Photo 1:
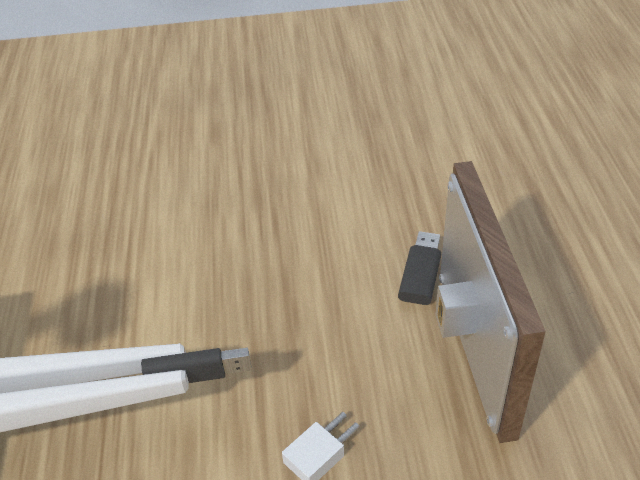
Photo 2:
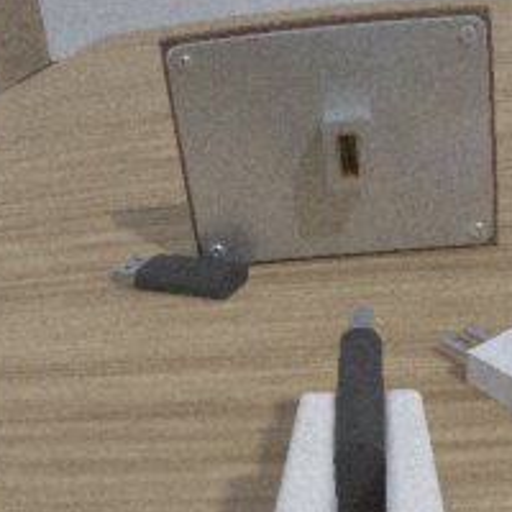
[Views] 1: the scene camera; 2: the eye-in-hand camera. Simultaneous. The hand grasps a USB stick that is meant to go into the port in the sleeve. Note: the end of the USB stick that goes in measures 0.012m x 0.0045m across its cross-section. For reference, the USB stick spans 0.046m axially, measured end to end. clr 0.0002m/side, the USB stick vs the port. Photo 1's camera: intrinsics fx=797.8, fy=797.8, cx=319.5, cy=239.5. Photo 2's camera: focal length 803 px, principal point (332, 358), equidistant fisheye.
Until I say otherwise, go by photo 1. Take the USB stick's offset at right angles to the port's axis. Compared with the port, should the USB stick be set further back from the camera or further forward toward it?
Further forward

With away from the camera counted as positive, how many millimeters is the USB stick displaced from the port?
6 mm

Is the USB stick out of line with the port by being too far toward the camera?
No

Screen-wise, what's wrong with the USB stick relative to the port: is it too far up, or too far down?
It's too far down on the screen.
